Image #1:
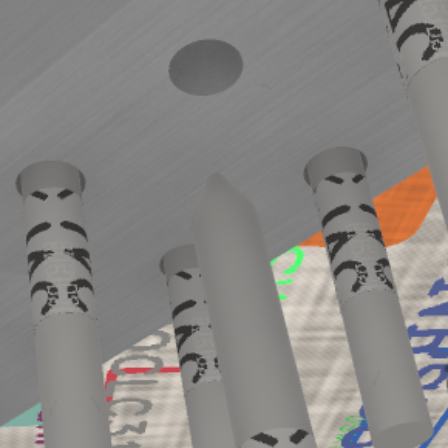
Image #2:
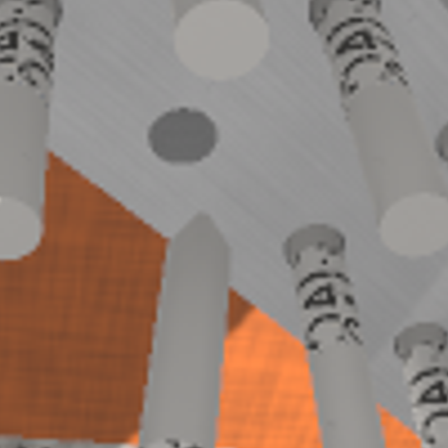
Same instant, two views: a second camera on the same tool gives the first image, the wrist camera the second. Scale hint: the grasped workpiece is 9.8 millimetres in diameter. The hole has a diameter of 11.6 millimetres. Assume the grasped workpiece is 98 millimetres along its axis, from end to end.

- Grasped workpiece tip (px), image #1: (215,179)
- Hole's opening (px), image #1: (206,68)
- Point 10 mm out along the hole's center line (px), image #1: (215,117)
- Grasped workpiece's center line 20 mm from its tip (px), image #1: (237,278)
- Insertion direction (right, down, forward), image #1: [-0.18, -0.88, 0.45]
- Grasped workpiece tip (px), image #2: (203,218)
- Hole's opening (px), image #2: (183,136)
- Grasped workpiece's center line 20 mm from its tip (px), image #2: (193,305)
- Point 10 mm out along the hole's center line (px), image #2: (186,172)
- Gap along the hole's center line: 20.2 mm
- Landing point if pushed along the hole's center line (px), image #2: (194,143)
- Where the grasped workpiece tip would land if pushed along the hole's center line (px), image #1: (196,78)
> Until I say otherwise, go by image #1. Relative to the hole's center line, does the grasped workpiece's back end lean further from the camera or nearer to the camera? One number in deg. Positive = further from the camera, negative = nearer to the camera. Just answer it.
-8
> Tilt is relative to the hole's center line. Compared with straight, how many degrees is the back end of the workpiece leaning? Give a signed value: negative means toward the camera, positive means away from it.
-8°
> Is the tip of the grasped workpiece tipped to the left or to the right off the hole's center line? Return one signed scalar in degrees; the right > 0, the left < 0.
-1
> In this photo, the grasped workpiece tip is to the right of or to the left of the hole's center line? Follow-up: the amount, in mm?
1.8 mm left
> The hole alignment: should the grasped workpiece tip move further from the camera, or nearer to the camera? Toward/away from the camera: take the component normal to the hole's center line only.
Nearer
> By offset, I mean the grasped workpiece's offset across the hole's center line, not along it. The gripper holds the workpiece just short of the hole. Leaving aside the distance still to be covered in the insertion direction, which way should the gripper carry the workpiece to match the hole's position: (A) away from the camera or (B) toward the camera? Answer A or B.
B
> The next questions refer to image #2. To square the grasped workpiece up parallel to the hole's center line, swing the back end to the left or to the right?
Right
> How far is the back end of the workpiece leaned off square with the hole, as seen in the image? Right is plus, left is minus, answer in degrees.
-8°
